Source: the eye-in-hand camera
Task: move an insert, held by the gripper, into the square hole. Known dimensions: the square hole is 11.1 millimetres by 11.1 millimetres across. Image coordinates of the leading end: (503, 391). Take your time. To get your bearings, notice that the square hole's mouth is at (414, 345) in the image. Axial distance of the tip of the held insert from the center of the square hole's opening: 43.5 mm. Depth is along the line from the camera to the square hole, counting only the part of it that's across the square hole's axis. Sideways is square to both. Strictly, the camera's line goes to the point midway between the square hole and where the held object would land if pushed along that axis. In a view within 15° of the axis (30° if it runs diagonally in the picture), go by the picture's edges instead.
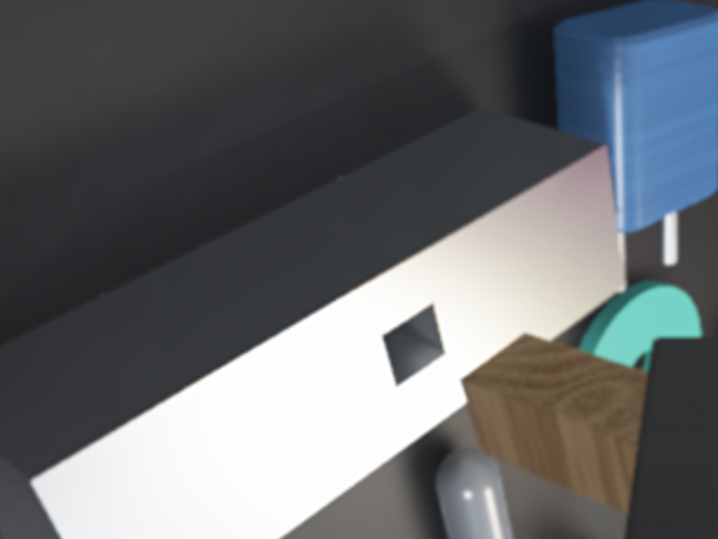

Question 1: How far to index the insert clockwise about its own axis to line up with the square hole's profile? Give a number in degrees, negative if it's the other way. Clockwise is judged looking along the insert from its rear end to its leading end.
0
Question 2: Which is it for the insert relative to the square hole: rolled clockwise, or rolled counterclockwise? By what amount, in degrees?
0°
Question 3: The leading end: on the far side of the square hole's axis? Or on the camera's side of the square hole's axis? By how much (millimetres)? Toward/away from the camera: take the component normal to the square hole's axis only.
27 mm to the camera's side
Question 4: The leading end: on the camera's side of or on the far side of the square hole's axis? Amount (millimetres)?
27 mm to the camera's side
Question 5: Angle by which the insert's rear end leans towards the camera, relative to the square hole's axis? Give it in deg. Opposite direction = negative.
5
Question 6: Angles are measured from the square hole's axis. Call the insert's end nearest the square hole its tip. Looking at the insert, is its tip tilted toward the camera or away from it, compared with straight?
away
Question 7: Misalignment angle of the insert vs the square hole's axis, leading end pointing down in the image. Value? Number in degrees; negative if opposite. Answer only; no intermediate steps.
4
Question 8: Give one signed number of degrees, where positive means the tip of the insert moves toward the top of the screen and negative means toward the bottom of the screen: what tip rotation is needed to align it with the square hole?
4
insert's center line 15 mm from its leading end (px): (592, 425)
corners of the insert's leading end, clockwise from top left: (457, 378), (524, 331), (544, 402), (481, 452)
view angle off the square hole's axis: 45°
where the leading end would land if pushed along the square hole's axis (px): (288, 287)
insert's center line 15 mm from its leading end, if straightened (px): (594, 436)
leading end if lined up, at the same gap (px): (616, 442)
